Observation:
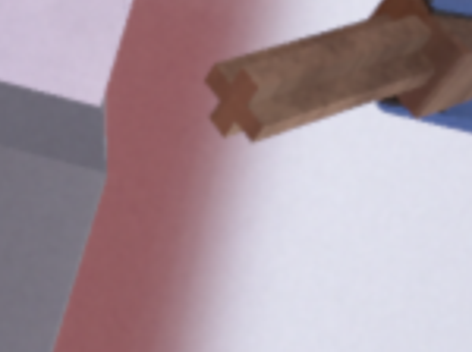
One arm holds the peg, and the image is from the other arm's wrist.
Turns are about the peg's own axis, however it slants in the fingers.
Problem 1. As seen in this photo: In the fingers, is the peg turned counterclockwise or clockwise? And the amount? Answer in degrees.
clockwise, 9°
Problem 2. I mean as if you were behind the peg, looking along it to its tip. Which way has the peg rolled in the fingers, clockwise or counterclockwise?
counterclockwise
